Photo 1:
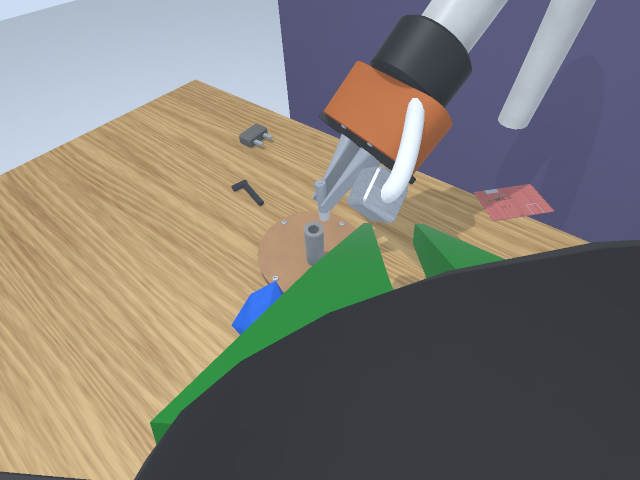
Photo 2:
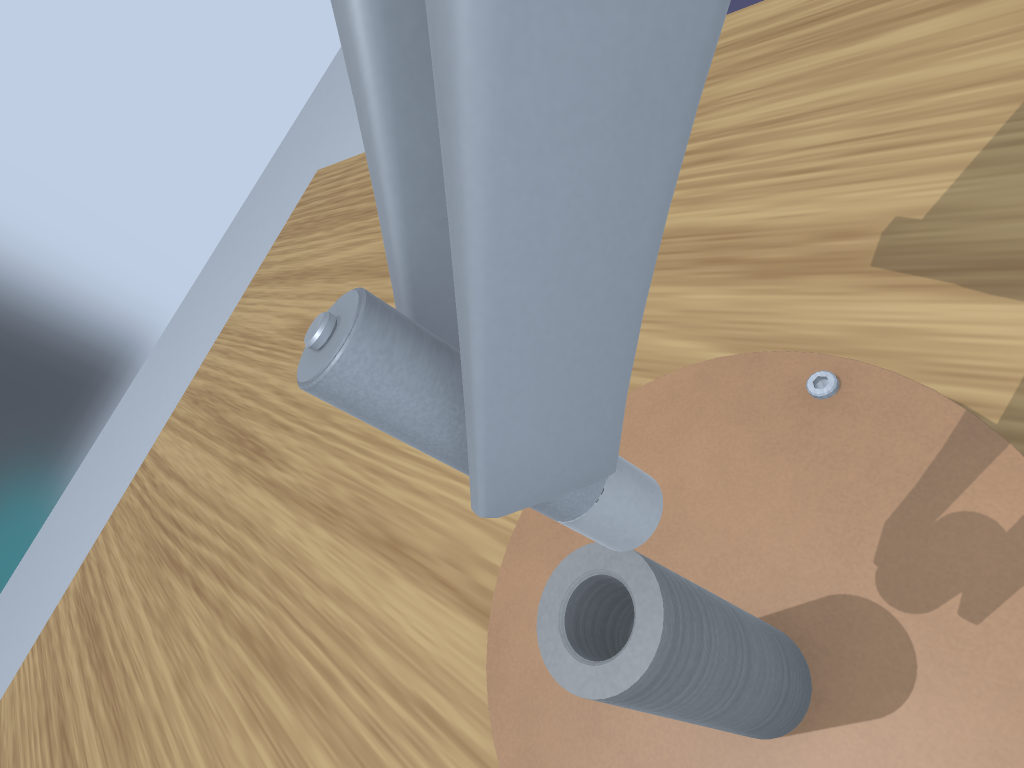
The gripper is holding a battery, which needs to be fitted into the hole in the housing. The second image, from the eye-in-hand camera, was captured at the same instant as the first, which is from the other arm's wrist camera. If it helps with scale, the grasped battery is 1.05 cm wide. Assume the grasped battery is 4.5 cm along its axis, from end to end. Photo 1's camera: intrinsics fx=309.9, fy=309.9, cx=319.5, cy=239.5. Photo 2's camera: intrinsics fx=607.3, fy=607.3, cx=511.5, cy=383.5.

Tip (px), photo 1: (324, 217)
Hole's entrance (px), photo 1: (313, 228)
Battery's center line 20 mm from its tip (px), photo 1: (322, 202)
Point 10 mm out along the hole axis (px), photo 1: (313, 222)
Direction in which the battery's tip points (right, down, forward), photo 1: [0.11, 0.66, 0.74]
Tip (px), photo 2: (629, 511)
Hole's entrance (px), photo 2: (595, 615)
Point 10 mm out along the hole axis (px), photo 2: (550, 597)
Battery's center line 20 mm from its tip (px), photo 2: (518, 446)
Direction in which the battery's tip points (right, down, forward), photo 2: [0.71, 0.47, 0.53]
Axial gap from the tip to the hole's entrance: 7.0 mm
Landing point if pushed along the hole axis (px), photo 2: (657, 528)
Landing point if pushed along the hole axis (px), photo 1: (324, 222)
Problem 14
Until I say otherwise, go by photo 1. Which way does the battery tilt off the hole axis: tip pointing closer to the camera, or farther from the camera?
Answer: Closer
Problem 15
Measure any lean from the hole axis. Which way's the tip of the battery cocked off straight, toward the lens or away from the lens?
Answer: Toward
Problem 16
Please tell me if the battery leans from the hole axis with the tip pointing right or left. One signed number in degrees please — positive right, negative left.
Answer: 5.0
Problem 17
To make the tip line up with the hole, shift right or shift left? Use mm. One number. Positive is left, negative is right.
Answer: 11.7
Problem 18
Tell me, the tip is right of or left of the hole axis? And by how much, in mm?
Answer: 11.7 mm right
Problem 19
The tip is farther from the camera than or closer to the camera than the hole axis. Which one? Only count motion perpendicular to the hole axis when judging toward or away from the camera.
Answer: Farther
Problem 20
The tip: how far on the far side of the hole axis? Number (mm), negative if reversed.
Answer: 8.1
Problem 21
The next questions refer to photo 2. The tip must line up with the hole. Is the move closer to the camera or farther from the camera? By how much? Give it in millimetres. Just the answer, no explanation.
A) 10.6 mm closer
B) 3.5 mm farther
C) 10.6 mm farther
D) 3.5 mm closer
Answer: B
